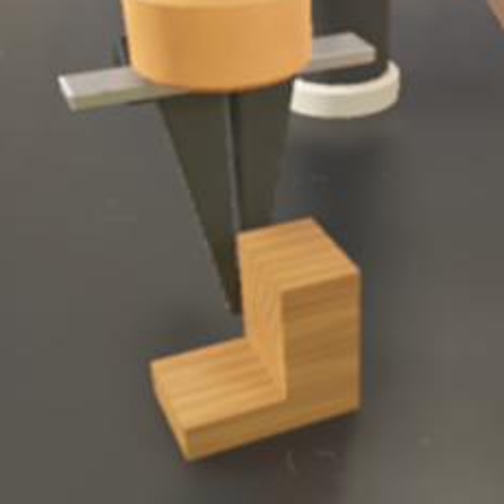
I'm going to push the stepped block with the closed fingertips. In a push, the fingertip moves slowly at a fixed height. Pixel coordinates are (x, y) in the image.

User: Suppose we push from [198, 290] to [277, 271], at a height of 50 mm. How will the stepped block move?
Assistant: It slides, and turns clockwise by about 30° (seen from above).
